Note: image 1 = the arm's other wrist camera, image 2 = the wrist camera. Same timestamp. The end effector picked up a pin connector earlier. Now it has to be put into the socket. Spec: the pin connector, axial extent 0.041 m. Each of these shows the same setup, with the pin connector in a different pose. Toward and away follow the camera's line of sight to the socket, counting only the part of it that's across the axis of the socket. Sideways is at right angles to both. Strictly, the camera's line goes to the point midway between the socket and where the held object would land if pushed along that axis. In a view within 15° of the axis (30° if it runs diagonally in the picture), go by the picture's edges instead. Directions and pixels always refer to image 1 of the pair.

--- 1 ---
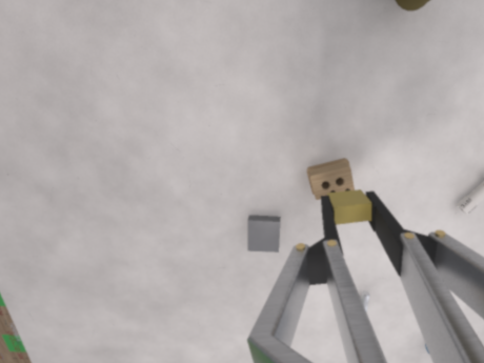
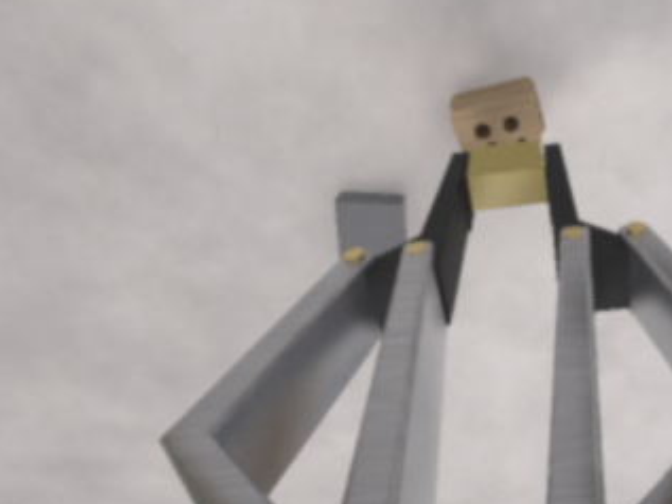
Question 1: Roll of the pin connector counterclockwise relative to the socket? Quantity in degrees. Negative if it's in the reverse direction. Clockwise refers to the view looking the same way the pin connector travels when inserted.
-8.8

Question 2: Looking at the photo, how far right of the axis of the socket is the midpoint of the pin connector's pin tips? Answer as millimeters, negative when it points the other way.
+2.9

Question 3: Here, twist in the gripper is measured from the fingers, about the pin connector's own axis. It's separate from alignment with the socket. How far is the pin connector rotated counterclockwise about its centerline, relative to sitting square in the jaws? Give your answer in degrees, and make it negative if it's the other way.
0.0

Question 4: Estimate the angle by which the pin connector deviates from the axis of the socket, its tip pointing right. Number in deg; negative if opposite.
-2.2

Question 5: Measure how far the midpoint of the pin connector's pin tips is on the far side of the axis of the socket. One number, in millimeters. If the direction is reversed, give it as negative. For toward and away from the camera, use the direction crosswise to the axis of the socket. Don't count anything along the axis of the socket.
+4.9
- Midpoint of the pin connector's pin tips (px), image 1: (340, 192)
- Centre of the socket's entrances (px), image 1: (332, 183)
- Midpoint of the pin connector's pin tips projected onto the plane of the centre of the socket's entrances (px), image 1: (338, 187)
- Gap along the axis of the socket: 10.8 mm

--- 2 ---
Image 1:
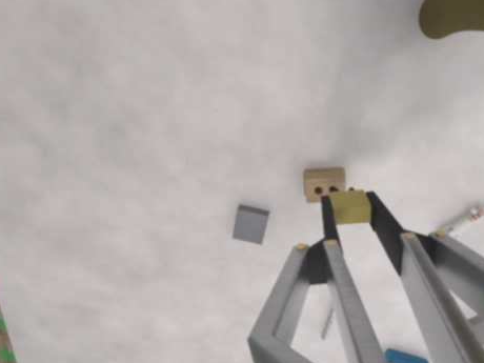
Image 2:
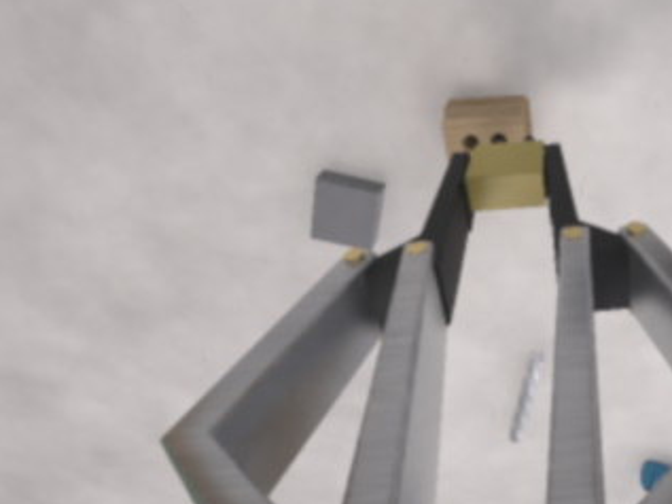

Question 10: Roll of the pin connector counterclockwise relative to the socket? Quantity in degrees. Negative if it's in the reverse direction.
+1.4

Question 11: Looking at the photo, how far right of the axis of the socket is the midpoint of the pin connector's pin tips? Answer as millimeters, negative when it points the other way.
+14.7

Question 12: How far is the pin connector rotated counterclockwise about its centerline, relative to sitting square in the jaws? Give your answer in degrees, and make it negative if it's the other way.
0.0

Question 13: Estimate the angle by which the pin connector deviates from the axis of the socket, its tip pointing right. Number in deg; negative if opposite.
0.0

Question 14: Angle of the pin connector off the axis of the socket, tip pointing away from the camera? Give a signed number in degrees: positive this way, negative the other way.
-0.2

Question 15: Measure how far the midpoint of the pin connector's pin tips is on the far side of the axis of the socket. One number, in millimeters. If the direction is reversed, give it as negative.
-2.3
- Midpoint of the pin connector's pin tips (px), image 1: (343, 190)
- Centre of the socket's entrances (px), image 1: (325, 190)
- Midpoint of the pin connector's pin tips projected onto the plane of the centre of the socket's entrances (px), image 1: (341, 184)
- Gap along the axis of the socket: 13.0 mm

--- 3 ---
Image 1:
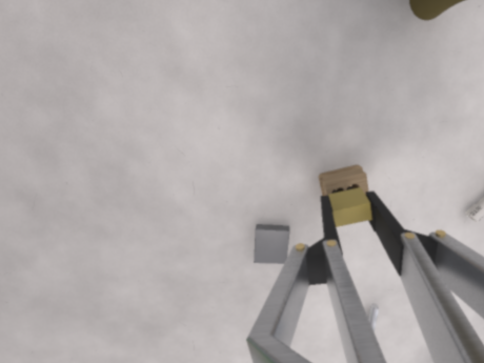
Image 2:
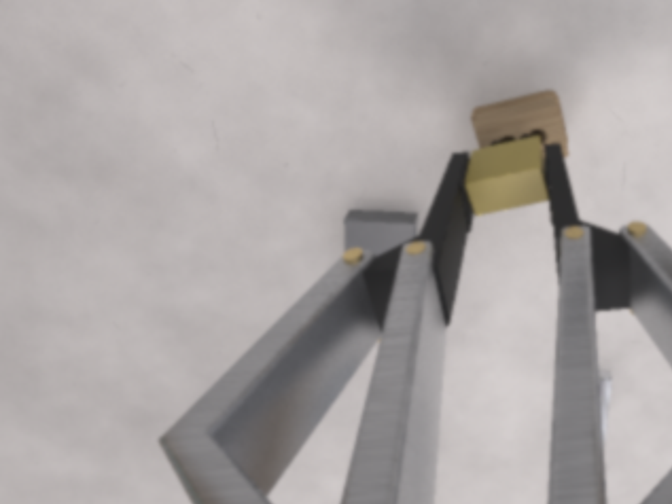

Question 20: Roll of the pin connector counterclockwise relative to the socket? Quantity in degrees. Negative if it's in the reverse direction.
+0.4

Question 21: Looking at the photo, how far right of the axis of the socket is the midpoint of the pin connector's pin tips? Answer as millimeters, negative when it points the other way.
-4.8

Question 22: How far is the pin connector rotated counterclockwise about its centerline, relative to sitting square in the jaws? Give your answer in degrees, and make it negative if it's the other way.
+7.6

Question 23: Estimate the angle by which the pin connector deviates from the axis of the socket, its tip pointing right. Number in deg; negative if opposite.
+3.9

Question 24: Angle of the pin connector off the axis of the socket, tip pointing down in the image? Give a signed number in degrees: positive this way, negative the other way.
-5.6
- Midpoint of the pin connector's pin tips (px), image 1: (342, 190)
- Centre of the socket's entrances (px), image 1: (347, 190)
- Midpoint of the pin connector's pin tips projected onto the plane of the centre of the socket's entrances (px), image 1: (341, 190)
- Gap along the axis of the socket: 1.0 mm

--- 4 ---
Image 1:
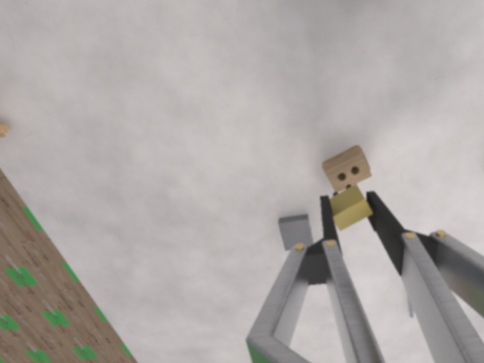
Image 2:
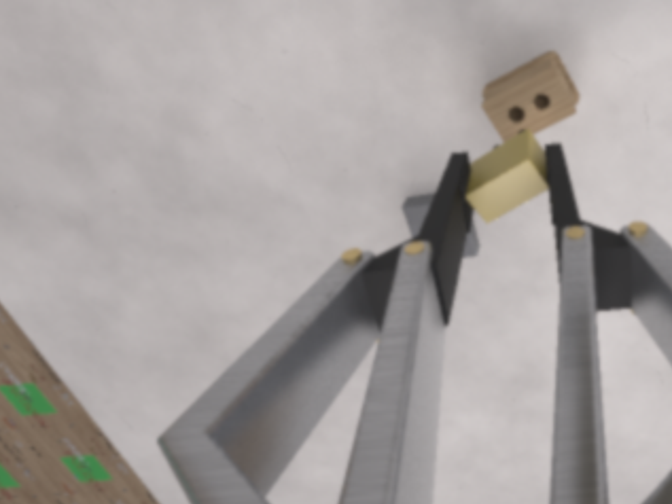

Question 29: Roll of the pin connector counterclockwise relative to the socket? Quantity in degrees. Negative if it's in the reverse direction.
+3.4

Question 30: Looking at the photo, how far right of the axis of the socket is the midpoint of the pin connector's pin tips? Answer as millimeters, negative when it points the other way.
-8.9

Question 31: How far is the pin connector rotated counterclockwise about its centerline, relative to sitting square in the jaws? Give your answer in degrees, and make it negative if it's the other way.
+27.0

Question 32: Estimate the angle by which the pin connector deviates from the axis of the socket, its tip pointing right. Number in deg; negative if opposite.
-3.4

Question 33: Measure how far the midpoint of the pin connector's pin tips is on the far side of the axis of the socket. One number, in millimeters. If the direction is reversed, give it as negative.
+5.8
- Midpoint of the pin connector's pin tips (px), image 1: (342, 190)
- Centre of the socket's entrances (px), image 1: (348, 174)
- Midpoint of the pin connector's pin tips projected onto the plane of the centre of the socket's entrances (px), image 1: (340, 183)
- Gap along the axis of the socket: 15.5 mm
